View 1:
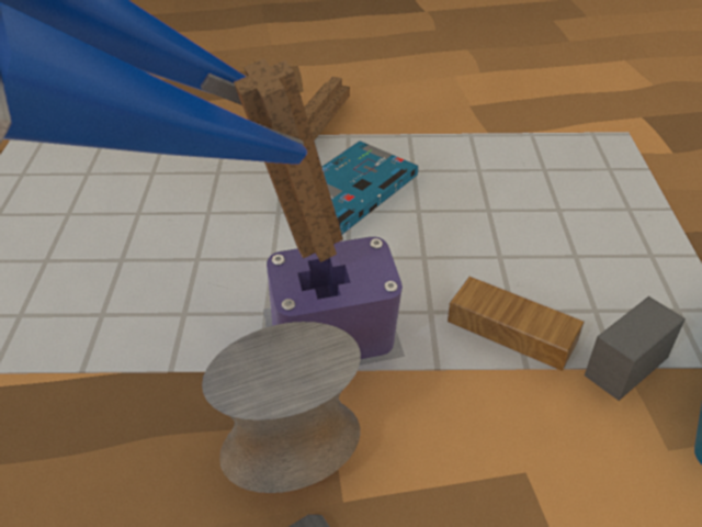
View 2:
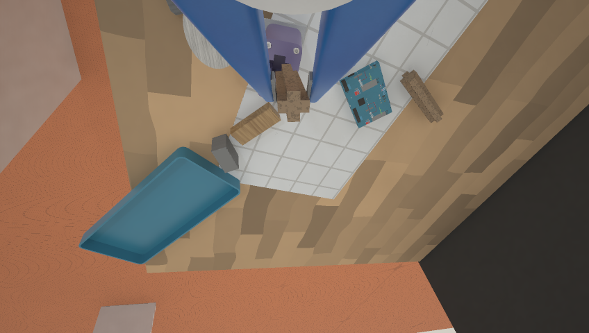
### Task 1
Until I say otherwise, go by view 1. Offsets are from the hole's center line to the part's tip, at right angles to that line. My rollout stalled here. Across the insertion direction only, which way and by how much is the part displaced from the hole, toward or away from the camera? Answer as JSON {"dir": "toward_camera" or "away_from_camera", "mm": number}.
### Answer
{"dir": "away_from_camera", "mm": 7}
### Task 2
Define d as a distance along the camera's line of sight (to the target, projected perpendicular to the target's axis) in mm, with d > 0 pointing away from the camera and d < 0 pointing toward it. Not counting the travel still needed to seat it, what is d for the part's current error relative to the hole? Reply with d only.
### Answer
7
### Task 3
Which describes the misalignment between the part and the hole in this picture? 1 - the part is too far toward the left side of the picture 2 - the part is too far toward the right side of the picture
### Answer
1
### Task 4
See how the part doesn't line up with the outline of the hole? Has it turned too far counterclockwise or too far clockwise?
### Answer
counterclockwise
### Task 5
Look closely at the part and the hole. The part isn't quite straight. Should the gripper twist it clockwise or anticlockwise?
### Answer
clockwise
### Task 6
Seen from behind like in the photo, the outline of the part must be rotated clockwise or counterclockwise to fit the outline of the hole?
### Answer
clockwise
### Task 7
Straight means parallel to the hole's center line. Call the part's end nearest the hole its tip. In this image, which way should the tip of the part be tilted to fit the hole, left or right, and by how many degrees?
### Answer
Left, 12.1 degrees
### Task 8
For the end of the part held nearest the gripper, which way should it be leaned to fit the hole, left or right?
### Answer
right
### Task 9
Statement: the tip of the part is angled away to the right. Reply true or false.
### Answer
true
